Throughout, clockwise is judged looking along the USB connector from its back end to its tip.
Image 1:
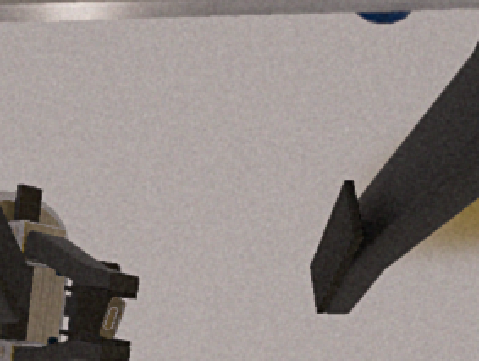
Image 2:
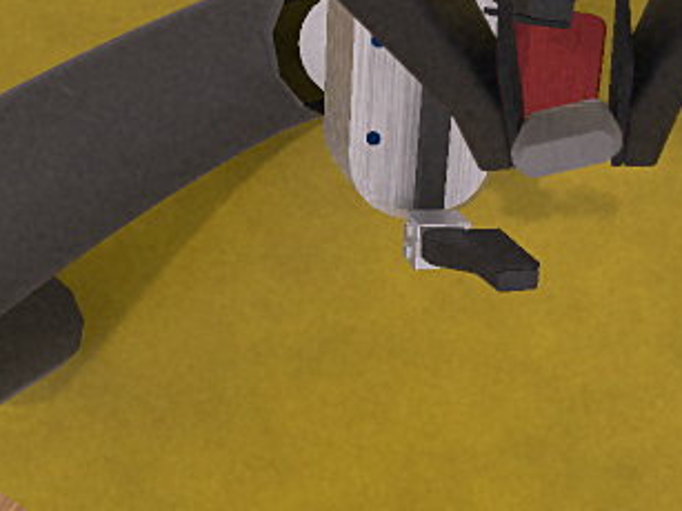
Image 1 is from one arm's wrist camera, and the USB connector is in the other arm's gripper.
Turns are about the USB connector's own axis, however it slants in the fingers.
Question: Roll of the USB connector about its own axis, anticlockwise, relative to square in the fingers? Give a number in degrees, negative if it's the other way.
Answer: 11
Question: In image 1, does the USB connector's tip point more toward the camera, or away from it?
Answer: Toward
